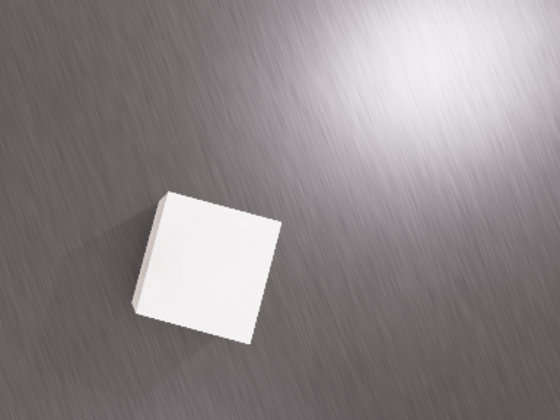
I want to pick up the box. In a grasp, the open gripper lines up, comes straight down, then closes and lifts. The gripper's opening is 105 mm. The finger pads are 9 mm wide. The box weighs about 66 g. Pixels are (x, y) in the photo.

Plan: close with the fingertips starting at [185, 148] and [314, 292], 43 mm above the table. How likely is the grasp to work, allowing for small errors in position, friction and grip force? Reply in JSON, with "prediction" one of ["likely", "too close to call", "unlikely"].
{"prediction": "unlikely"}
